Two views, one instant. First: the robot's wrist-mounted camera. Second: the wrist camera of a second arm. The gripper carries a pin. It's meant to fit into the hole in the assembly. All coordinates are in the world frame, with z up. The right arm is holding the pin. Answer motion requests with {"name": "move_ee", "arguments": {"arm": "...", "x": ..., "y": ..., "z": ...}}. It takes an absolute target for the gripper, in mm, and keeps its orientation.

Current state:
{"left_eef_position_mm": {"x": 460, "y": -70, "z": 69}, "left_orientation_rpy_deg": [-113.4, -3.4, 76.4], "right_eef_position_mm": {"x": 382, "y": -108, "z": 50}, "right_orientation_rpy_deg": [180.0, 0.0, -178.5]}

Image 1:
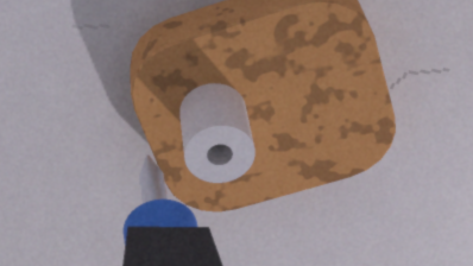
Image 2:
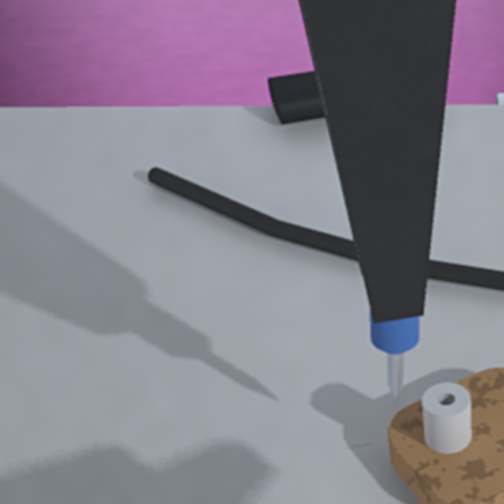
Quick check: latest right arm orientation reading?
[180.0, 0.0, -178.5]
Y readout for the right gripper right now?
-108 mm
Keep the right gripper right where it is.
{"name": "move_ee", "arguments": {"arm": "right", "x": 382, "y": -108, "z": 50}}
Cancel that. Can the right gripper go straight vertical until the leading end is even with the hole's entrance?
{"name": "move_ee", "arguments": {"arm": "right", "x": 382, "y": -108, "z": 49}}
